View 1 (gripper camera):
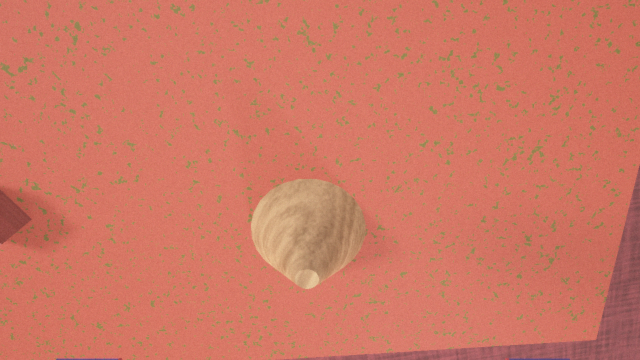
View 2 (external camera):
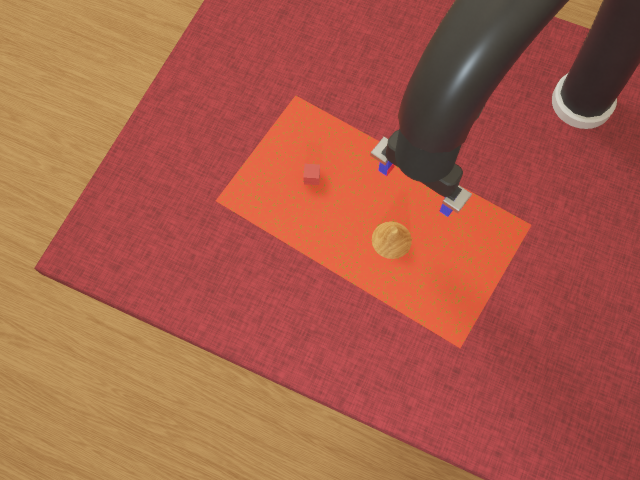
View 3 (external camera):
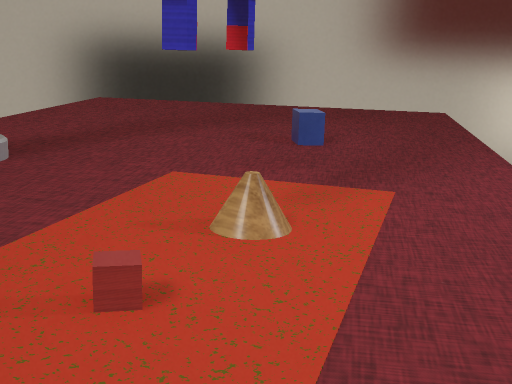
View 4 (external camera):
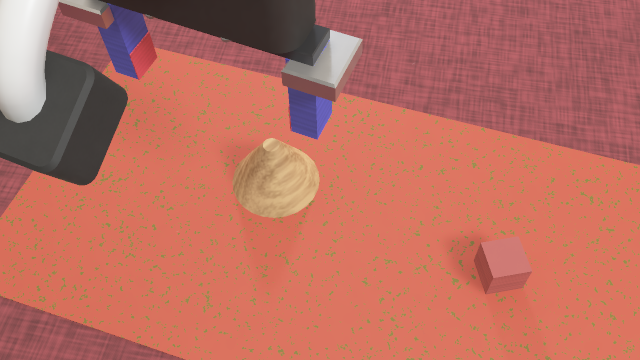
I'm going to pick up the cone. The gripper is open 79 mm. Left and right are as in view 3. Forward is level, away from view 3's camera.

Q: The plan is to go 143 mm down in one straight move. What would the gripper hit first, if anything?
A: The table
